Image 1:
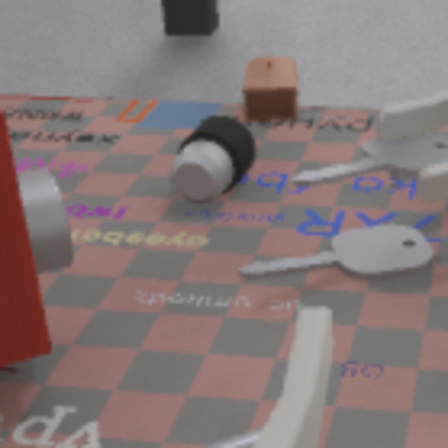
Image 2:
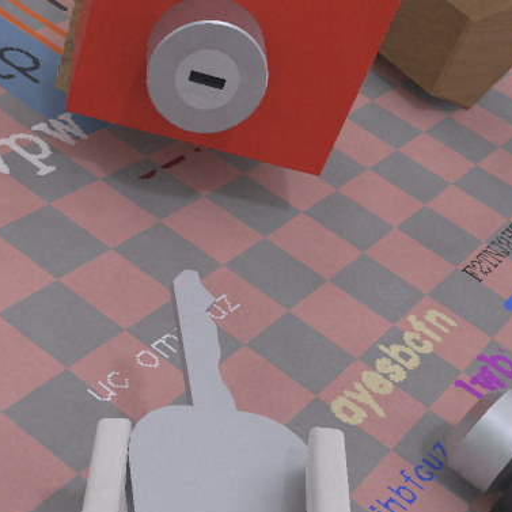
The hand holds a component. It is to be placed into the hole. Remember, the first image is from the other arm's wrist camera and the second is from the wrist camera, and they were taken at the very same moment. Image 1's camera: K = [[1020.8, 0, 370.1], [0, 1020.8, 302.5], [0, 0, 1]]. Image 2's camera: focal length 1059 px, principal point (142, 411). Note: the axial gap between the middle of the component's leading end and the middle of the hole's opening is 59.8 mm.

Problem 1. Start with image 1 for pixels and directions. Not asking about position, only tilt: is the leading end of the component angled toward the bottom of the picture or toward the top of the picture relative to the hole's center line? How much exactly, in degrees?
up, 1°
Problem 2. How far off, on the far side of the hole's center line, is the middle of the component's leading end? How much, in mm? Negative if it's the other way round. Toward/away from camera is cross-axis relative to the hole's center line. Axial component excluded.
-2.3
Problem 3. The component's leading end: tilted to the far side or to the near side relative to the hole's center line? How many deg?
near side, 9°
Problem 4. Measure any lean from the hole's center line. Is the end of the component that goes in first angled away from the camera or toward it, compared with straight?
toward
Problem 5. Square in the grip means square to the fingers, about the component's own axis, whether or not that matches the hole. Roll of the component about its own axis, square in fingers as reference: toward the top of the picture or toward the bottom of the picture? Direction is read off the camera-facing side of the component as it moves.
up
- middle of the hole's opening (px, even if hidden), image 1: (58, 217)
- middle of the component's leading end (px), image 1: (293, 182)
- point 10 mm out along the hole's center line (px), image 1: (99, 208)
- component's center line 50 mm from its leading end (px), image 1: (438, 150)
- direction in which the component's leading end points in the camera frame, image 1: [-0.80, 0.25, -0.55]
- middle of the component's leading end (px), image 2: (189, 274)
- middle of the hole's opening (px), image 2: (207, 80)
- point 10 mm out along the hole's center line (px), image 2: (208, 105)
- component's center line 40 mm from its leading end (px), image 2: (226, 482)
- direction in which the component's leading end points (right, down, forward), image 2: [-0.10, -0.78, 0.62]
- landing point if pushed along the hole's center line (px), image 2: (184, 87)
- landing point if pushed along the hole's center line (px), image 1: (64, 234)
